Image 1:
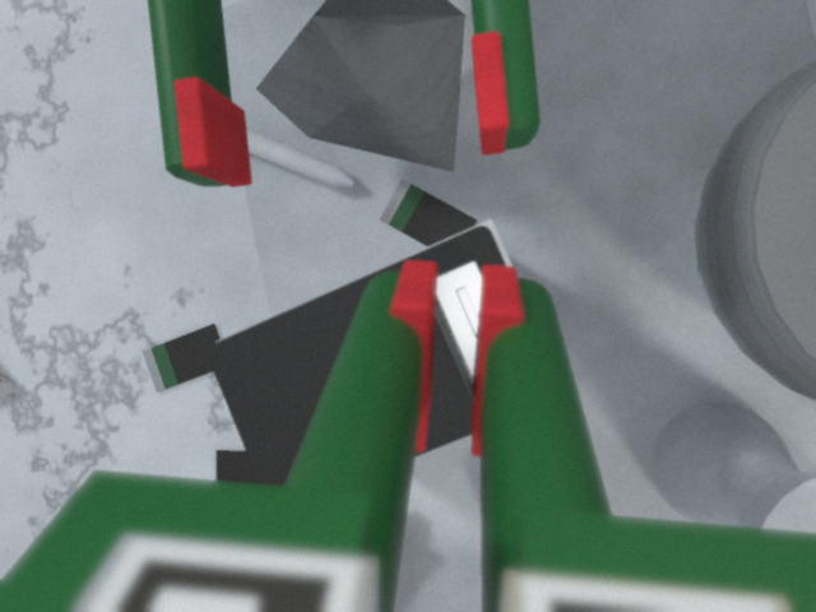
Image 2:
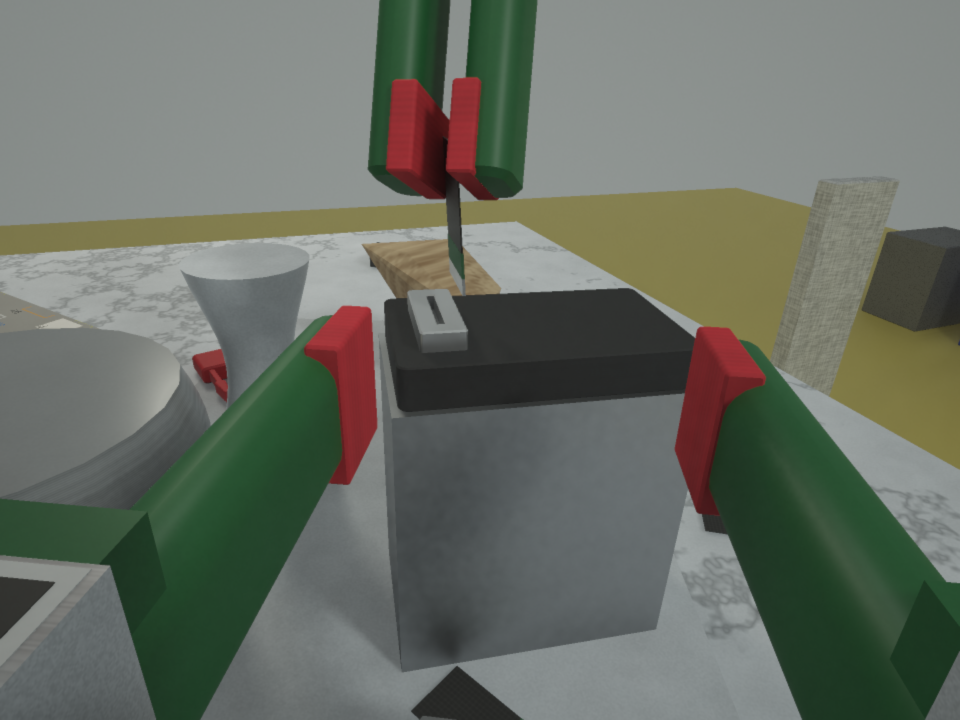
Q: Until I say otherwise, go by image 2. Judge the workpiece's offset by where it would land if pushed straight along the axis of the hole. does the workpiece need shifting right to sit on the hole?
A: no
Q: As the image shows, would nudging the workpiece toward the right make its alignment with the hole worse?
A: Yes
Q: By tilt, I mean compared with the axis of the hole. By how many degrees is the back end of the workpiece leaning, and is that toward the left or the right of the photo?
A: 4°, toward the left.
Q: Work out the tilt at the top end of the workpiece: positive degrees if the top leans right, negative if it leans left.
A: -4°
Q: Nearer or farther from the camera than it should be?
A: farther
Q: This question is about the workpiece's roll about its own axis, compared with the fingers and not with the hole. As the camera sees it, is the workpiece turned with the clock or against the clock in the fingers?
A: against
